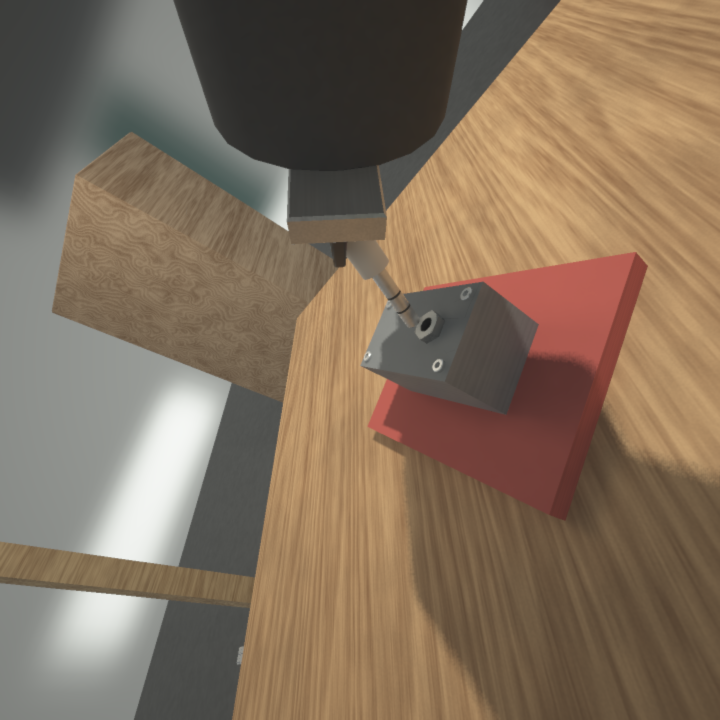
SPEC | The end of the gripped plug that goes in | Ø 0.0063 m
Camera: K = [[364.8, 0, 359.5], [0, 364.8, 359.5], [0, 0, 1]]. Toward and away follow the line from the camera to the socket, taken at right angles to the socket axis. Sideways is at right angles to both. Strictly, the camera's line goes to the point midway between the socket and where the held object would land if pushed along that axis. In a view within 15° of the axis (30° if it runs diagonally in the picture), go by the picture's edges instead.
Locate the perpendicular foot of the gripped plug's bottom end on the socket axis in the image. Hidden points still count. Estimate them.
(422, 322)
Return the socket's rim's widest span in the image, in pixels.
16
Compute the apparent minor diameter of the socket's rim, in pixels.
9
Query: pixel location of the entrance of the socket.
(426, 324)
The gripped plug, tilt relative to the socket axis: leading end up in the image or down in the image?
down
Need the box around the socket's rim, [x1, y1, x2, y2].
[420, 317, 431, 331]
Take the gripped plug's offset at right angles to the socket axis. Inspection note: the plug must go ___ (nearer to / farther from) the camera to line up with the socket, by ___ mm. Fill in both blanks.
Nearer to, 4.2 mm
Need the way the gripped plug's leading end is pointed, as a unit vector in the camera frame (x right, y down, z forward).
[0.57, 0.67, 0.47]
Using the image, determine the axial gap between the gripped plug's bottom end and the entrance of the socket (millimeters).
2.3
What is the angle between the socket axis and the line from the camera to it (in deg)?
57
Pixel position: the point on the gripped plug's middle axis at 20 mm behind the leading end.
(389, 288)
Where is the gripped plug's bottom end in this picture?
(414, 324)
